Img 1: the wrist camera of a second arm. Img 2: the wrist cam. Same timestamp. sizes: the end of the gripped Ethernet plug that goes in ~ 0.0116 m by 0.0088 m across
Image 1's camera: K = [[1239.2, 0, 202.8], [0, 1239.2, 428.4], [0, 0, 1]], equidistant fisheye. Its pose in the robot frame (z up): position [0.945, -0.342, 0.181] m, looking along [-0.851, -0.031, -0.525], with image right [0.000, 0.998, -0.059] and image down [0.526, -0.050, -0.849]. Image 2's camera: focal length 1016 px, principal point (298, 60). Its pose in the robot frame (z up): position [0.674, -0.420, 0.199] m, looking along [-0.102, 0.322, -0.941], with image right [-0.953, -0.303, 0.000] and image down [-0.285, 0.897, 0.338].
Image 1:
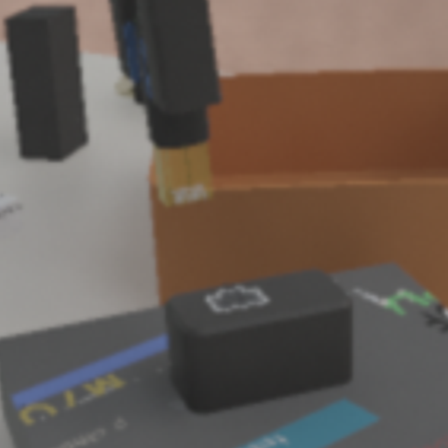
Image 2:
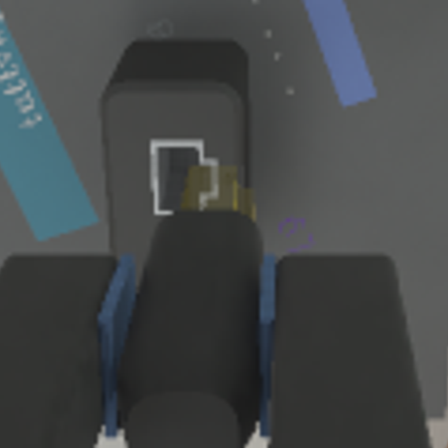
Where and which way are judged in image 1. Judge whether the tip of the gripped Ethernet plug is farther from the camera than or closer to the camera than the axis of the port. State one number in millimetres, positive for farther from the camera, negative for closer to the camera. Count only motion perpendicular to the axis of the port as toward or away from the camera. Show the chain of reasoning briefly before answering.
Image 1: tip at (186, 198), port at (236, 299)
Image 2: tip at (214, 203), port at (178, 179)
Let g be the gap along the axis, d the offset away from image 1's camera, and s the offset to the right in image 1
s ≈ -10.8 mm
In image 1 it looks 25.1 mm out along the axis: 0.9 g + 0.43 d + 0.01 s = 25.1
In image 2 it looks 5.7 mm across the axis (right is positive): 1.0 d - 0.03 s = 5.7
Solving: g = 25.4 mm, d = 5.4 mm
So: 5.4

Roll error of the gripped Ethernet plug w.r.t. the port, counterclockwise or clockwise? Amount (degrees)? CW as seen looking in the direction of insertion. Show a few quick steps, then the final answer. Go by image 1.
Across its tip, its midline runs from (163, 203) to (209, 194)
Matched to the port, that would run from (163, 203) to (209, 194)
So it's rolled about 0°
So: 0°

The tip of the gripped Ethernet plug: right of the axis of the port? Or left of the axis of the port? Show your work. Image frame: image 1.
Tip at (186, 198), port at (236, 299)
Gap along the axis ≈ 25.4 mm
Pushed straight in, it lands at (192, 293)
Its miss has a component of 43.7 px left
Scale that way ≈ 4.04 px/mm
Offset = 43.7 / 4.04 = 10.8 mm
So: Left

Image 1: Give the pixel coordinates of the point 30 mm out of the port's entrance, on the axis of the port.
(230, 185)

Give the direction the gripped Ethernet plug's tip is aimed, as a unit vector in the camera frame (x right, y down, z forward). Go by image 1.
[0.10, 0.85, 0.52]

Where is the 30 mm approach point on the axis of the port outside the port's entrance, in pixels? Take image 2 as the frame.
(154, 276)

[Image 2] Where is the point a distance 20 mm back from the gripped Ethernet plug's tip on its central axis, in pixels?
(204, 276)

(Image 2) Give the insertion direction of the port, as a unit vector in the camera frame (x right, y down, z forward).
[0.00, -0.34, 0.94]

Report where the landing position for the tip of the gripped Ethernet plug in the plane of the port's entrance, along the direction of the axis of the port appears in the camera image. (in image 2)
(226, 129)

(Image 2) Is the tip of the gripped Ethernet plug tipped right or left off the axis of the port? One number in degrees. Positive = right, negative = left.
-1
